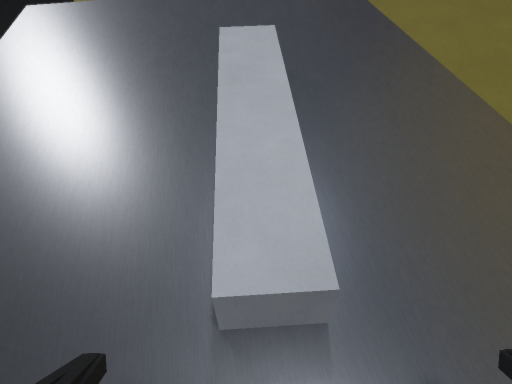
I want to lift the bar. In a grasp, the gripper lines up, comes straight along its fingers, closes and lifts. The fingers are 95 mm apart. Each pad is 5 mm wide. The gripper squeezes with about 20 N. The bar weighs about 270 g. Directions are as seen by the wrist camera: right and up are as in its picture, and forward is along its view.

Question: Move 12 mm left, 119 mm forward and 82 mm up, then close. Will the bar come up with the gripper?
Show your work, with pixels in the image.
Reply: Open fingertips: [174, 123] and [335, 121]
Their height above the table: 20 mm
Way in: clear.
The fingers overlap it by 17 mm from their tips.
Width at the pads: 44 mm
Once gripped, the pads press on it head-on.
Weight: about 270 g
Center of mass: [256, 127]
The pads can hold that.
Answer: Yes.

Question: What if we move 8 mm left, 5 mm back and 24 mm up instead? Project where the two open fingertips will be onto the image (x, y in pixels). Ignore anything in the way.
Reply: [62, 267] and [476, 263]

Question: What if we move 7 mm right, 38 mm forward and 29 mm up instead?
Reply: [172, 228] and [441, 225]
